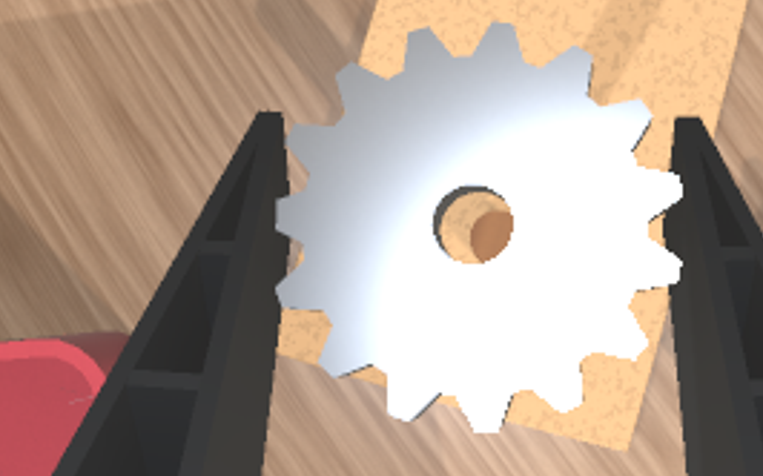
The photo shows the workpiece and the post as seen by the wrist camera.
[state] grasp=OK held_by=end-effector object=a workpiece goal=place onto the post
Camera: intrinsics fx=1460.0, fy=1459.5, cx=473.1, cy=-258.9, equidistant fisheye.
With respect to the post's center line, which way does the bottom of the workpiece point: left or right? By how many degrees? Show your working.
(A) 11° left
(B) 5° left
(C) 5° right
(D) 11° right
Bottom at (479, 230)
10 mm back along its center line: (471, 223)
If it were straight, that would be at (479, 227)
The difference has a component of 7.5 px left
At about 9.58 px/mm, that's 7.5 / 9.58 = 0.8 mm
Its top leans asin(0.8 / 10) = 5° that way, so its bottom points right
=> C

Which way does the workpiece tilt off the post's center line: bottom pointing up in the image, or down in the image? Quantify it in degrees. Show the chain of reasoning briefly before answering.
Bottom at (479, 230)
10 mm back along its center line: (471, 223)
If it were straight, that would be at (479, 227)
The difference has a component of 4.3 px up in the image
At about 9.4 px/mm, that's 4.3 / 9.4 = 0.5 mm
Its top leans asin(0.5 / 10) = 3° that way, so its bottom points down in the image
=> 3° down
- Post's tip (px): (498, 238)
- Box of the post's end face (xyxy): [470, 210, 526, 265]
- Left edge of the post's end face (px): (469, 238)
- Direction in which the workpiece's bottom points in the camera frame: [0.08, 0.39, 0.92]
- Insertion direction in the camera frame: [0.00, 0.35, 0.94]
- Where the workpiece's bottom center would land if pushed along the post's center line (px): (478, 237)
